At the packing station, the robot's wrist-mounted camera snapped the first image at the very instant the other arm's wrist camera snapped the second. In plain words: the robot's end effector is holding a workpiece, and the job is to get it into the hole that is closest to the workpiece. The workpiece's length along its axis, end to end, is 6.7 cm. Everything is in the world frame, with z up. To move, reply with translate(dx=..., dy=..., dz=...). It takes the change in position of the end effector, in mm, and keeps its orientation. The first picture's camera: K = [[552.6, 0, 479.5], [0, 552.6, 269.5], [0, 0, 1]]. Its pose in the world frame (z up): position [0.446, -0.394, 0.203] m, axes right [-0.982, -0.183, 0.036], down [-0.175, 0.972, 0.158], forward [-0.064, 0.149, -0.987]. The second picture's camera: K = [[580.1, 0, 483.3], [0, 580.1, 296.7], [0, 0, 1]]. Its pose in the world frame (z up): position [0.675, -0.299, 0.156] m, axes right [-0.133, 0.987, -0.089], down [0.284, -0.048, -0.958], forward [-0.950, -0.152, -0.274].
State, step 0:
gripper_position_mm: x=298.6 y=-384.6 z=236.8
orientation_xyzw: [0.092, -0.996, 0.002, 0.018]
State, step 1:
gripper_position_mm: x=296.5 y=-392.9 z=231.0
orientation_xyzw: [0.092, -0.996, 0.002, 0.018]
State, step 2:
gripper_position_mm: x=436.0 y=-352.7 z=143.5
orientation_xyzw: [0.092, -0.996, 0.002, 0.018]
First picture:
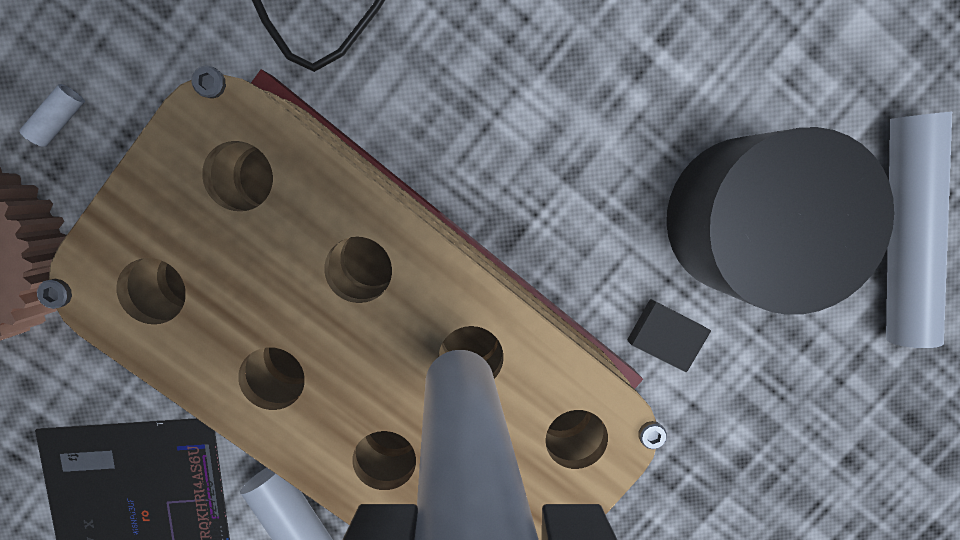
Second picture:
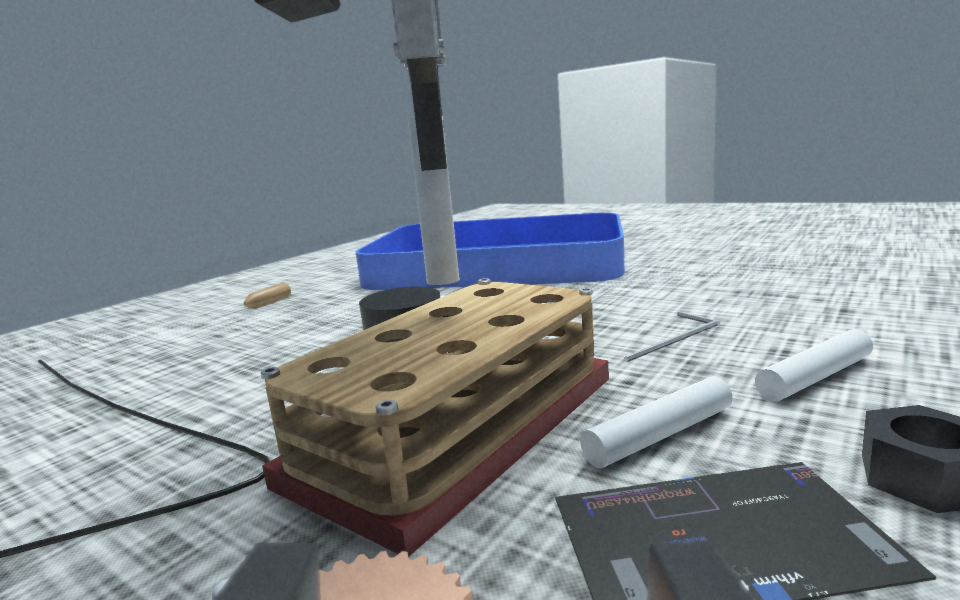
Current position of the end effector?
x=436.0 y=-352.7 z=143.5
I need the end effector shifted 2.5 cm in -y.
translate(dx=0.0, dy=-25.0, dz=0.0)
